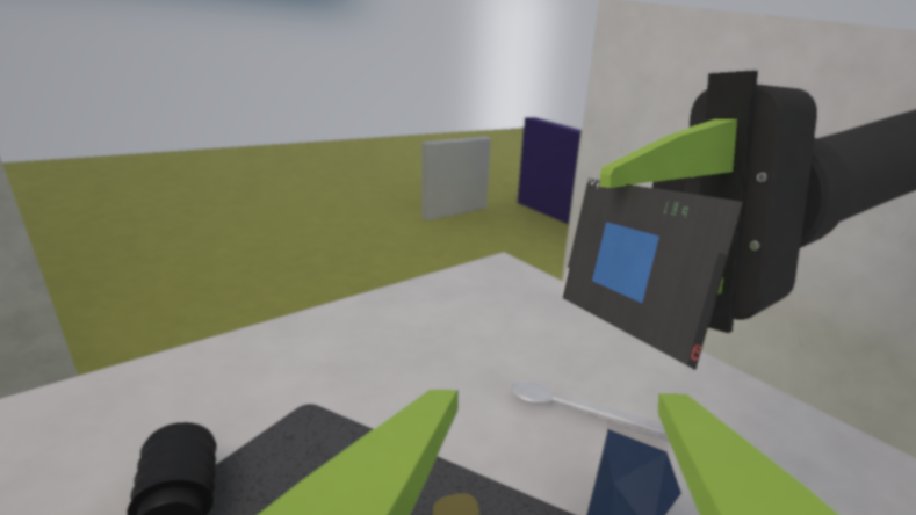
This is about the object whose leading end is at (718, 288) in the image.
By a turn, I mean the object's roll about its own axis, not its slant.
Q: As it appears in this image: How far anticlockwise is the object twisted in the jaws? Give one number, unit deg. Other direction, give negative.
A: -15

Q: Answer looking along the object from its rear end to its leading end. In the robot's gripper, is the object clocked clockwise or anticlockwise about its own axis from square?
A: anticlockwise

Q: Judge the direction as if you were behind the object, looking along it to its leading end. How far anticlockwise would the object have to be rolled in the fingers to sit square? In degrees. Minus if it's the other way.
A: -15

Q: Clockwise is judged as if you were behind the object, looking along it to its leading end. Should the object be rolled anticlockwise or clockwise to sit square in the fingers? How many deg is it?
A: clockwise, 15°
